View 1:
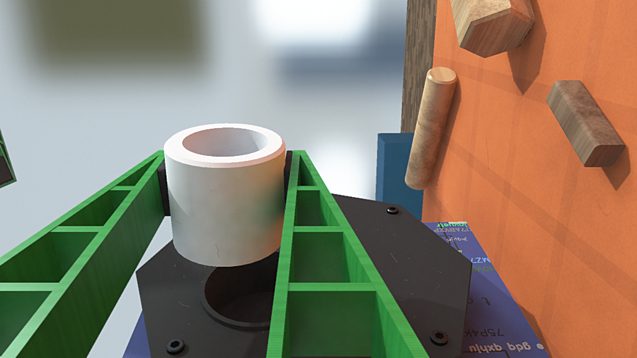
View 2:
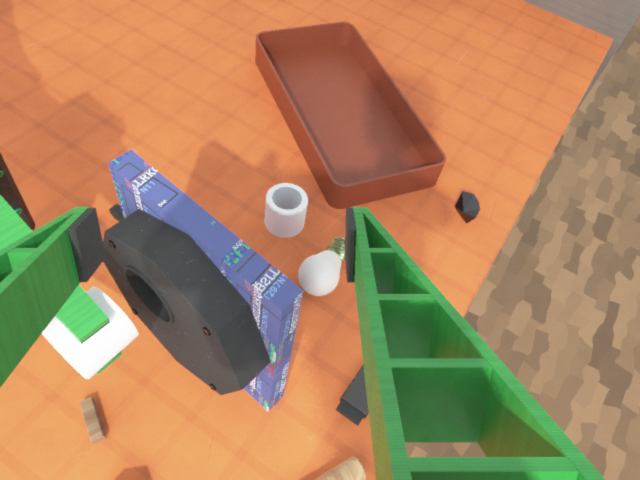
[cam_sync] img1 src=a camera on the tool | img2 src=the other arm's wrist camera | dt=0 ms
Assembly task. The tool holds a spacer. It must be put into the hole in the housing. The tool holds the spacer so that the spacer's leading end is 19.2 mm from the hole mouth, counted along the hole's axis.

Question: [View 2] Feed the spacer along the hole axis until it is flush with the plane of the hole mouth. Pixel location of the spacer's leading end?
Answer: [145, 288]
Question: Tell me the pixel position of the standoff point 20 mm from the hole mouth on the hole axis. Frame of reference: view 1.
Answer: [257, 232]
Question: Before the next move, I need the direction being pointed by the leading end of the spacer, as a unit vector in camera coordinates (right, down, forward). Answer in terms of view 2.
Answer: [0.63, -0.61, 0.48]
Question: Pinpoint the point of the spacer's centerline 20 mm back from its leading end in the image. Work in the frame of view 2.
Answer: [82, 338]
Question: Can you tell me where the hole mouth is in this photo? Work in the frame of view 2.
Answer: [147, 296]
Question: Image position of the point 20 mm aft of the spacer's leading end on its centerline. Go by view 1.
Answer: [227, 176]
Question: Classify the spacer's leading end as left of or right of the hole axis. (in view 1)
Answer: Left
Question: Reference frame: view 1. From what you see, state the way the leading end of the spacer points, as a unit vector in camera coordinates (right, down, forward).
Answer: [-0.04, 0.91, 0.42]
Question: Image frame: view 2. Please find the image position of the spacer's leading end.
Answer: [115, 311]
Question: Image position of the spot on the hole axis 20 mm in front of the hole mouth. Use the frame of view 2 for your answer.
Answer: [116, 319]
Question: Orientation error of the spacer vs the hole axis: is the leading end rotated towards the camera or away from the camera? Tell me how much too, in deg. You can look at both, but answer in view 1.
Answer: 1° towards
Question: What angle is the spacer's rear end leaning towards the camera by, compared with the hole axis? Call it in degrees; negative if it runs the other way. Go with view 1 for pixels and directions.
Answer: -1
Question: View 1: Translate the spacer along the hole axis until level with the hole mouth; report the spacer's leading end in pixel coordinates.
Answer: [234, 283]
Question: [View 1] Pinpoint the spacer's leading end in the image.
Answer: [229, 234]
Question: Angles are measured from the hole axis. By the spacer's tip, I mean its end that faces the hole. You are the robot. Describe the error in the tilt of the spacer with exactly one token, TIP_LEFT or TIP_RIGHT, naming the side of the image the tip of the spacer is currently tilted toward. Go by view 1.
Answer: TIP_LEFT
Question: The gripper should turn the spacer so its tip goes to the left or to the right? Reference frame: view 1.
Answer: So the tip goes to the right.
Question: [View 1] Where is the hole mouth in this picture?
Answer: [260, 283]
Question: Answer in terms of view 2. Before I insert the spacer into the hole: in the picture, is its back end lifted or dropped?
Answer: Dropped
